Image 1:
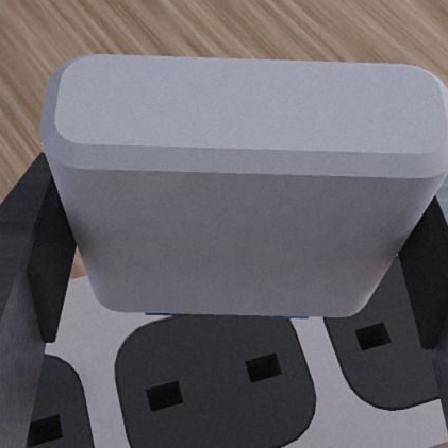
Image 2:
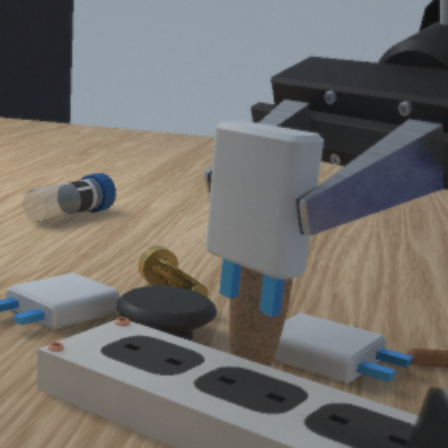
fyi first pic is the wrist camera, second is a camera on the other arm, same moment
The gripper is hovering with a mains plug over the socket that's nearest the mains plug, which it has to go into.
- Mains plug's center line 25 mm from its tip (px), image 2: (255, 237)
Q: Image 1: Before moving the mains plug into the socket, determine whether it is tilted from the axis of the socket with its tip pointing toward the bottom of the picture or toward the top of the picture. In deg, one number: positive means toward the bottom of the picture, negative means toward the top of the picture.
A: +0.9
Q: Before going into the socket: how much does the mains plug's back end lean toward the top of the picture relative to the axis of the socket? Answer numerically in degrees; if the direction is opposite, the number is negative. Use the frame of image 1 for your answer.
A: +0.9
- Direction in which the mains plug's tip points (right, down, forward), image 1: [-0.04, 0.51, 0.86]
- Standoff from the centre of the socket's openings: 34.6 mm
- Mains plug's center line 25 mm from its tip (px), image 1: (233, 250)
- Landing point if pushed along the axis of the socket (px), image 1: (221, 356)
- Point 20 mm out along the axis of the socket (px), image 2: (257, 340)
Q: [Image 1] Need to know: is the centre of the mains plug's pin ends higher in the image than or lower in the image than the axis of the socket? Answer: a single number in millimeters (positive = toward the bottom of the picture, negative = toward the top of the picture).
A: -5.4
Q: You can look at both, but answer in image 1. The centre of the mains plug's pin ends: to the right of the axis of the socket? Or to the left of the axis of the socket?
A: Right
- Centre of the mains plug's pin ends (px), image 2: (248, 304)
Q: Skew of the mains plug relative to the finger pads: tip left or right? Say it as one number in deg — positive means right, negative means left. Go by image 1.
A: -0.8
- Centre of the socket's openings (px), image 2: (250, 388)
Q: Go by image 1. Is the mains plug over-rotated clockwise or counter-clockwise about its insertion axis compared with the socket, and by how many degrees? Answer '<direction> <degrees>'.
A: clockwise 16.7
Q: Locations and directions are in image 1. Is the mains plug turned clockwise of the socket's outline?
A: Yes.
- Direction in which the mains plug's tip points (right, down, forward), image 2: [-0.03, 0.91, 0.42]
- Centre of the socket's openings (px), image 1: (214, 381)
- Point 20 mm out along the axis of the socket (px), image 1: (216, 358)
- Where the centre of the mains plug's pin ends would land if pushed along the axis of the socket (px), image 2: (237, 390)
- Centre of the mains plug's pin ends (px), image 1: (226, 306)
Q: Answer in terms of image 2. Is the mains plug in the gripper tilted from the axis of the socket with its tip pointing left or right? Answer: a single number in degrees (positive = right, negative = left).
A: +1.0
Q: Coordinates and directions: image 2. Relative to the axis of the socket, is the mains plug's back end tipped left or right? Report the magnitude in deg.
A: 1.0° left
